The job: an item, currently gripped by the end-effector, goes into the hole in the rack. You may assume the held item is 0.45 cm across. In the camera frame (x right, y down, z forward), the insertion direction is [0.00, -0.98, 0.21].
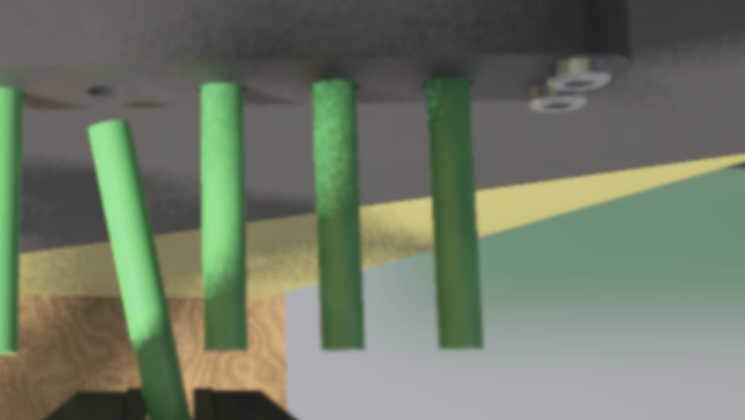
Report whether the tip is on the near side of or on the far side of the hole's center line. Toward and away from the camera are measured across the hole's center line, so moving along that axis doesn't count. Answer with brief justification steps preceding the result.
Tip at [109, 125], hole at [111, 91]
Gap along the axis ≈ 3.1 mm
Pushed straight in, it lands at [109, 97]
Its miss has a component of 6.1 px to the far side
Scale that way ≈ 2.18 px/mm
Offset = 6.1 / 2.18 = 2.8 mm
Answer: far side

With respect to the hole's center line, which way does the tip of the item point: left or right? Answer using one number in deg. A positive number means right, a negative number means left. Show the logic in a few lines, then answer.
Tip at [109, 125]
30 mm back along its center line: [166, 402]
If it were straight, that would be at [108, 408]
The difference has a component of 58.4 px right
At about 9.61 px/mm, that's 58.4 / 9.61 = 6.1 mm
Its tail end leans asin(6.1 / 30) = 12° that way, so its tip points left
Answer: -12
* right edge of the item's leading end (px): [129, 121]
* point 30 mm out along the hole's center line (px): [110, 378]
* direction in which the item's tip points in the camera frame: [-0.21, -0.97, 0.16]
